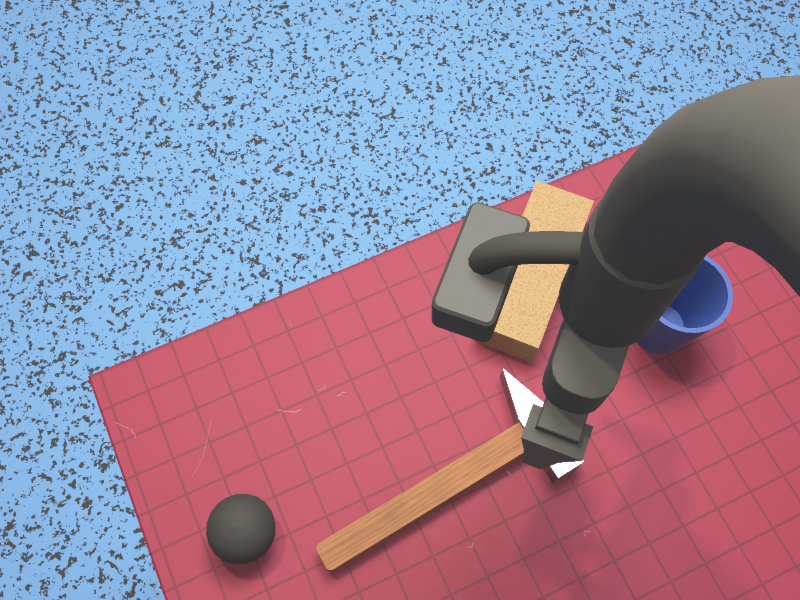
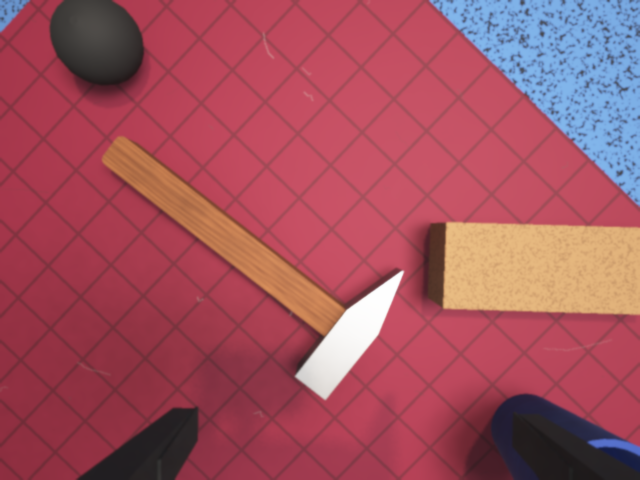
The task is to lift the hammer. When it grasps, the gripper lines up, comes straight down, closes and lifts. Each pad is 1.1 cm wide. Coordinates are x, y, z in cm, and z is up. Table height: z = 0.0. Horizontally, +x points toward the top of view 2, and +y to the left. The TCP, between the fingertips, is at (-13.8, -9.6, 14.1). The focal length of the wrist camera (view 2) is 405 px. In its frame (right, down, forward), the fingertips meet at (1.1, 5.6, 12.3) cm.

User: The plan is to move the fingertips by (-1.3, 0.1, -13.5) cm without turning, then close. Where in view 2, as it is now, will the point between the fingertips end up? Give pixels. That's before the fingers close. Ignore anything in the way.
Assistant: (336, 342)

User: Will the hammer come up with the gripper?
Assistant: Yes.
